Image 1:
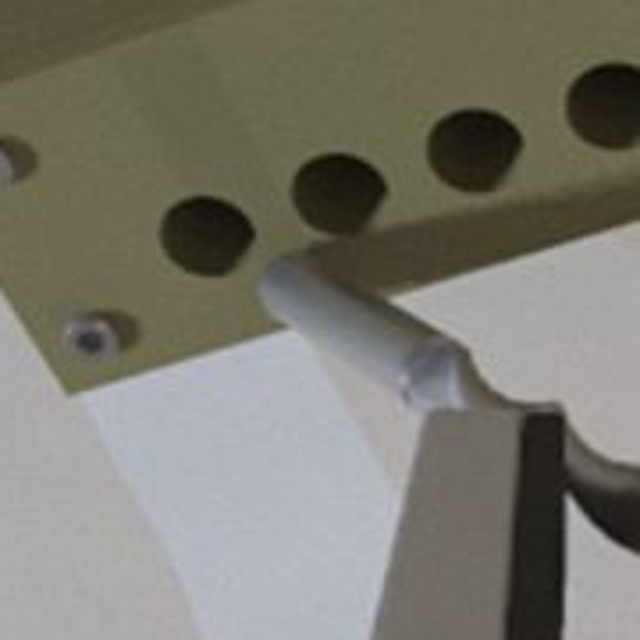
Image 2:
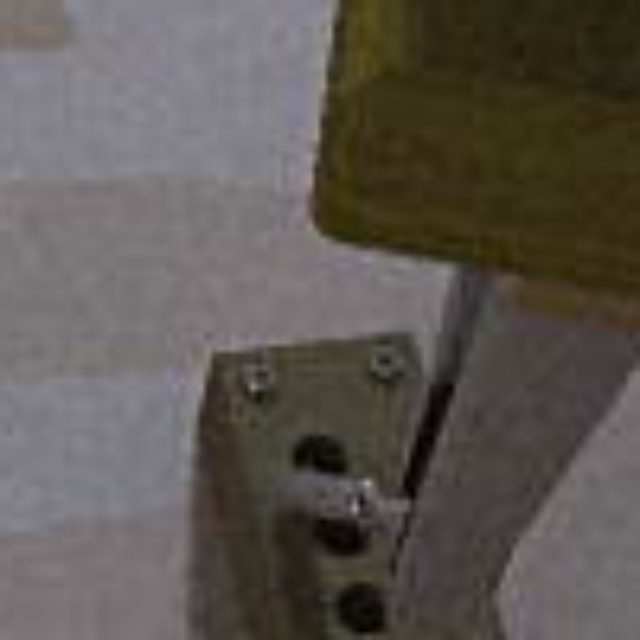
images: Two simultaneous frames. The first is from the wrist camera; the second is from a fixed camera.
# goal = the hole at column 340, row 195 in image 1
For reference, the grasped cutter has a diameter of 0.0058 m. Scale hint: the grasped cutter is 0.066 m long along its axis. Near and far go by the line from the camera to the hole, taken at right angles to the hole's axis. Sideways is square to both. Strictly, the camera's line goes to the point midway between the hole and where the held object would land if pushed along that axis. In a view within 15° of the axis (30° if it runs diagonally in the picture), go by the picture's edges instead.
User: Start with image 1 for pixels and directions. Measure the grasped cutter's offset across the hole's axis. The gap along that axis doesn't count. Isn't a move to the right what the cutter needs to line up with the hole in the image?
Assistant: Yes
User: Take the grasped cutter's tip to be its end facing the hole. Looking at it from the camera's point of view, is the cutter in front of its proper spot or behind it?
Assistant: behind
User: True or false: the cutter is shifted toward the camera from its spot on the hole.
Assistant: False
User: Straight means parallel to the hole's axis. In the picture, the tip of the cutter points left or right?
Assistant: left
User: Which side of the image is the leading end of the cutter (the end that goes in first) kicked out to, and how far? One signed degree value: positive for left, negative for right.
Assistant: 23°
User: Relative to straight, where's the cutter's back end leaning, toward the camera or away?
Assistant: It's leaning toward the camera.
